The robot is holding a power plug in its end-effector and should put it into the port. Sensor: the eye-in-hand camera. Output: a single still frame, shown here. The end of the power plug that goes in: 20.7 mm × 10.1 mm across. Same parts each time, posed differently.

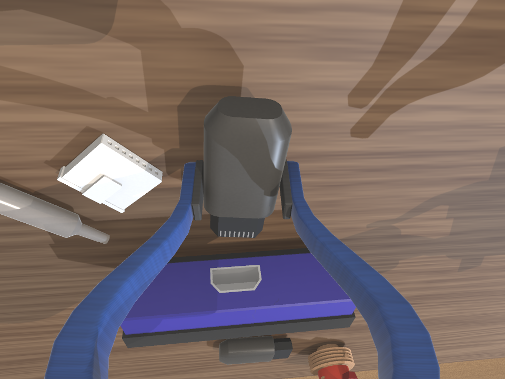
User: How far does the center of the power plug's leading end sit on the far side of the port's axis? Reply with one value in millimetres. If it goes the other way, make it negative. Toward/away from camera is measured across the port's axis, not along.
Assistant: 4

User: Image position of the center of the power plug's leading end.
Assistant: (236, 227)

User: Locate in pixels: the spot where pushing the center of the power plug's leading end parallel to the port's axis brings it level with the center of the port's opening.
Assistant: (235, 270)

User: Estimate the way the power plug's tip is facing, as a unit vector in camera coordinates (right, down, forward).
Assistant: [-0.10, 0.68, 0.73]

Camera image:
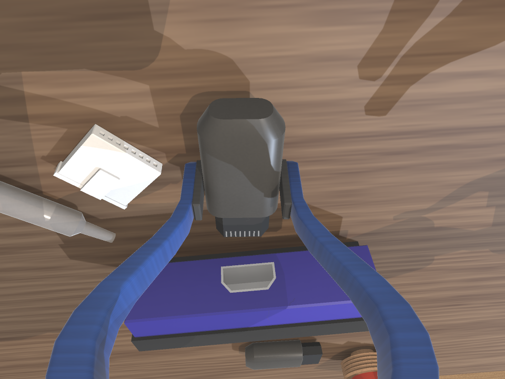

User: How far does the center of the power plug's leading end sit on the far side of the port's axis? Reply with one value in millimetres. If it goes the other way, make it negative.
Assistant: 10

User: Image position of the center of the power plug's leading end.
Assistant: (242, 226)

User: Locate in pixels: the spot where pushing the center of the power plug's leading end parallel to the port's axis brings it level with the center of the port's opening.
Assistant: (246, 257)

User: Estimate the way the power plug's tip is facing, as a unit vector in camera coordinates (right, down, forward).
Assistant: [-0.01, 0.67, 0.74]

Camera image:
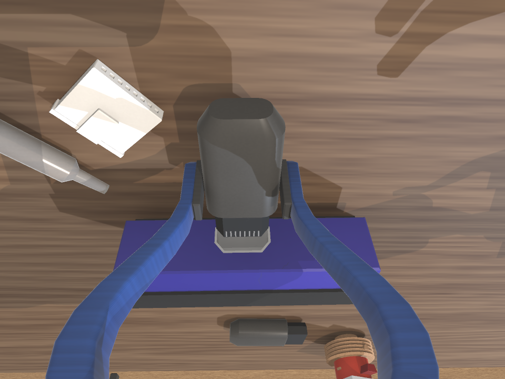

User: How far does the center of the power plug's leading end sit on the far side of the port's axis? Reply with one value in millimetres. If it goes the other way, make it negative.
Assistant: 0

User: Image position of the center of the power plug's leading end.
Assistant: (242, 226)

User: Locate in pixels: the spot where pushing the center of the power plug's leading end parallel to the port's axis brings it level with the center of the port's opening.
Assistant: (242, 239)

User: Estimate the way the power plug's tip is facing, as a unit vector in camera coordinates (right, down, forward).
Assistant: [-0.01, 0.67, 0.74]
